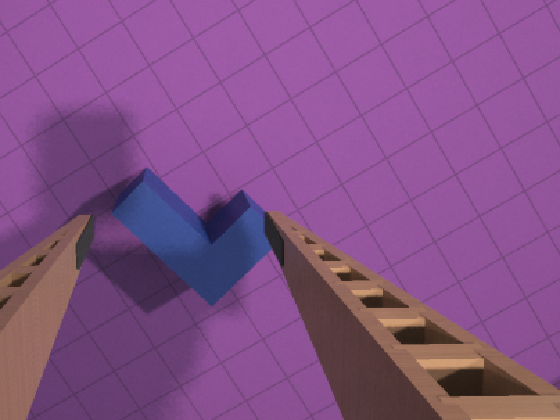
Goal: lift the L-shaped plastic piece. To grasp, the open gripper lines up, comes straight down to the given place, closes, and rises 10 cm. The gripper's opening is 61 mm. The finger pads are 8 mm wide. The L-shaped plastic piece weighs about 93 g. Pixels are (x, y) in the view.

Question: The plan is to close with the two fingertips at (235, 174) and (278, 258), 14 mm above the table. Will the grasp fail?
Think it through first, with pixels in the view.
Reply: Way in: clear.
The fingers overlap it by 20 mm from their tips.
Width at the pads: 28 mm
Once gripped, the pads press on it about 10° from head-on.
Weight: about 93 g
Center of mass: (196, 232), 39 mm horizontally from the middle of where it's gripped
The pads can hold that.
Answer: No.
